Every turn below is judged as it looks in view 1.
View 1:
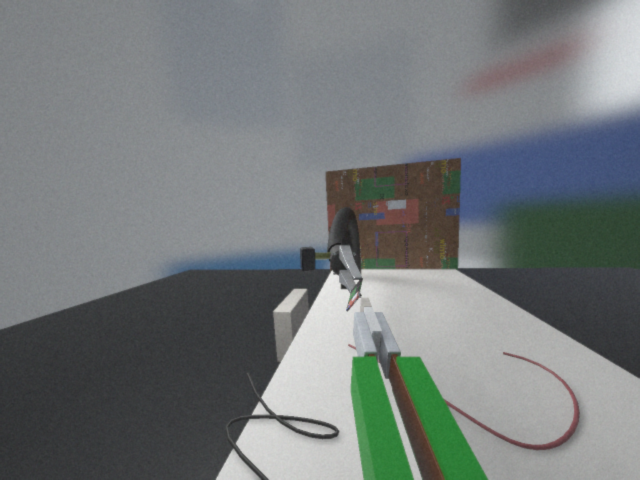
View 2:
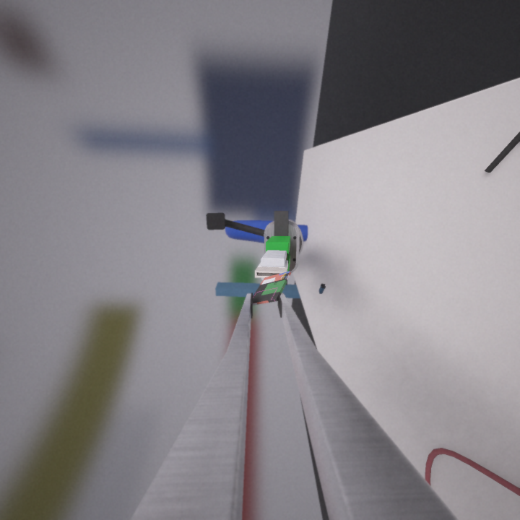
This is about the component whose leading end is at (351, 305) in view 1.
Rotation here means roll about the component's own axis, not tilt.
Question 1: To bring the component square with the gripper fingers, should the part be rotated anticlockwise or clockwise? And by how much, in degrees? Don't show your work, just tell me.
Anticlockwise, 31.3 deg

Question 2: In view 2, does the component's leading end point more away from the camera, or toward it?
Away
